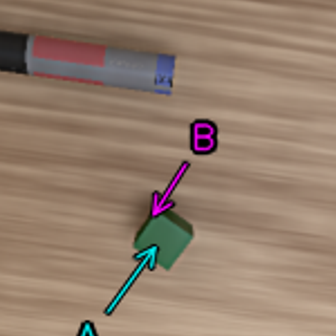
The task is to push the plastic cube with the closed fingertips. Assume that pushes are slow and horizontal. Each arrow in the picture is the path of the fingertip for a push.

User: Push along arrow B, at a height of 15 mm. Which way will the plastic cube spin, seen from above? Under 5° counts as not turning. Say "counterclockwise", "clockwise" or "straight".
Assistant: counterclockwise
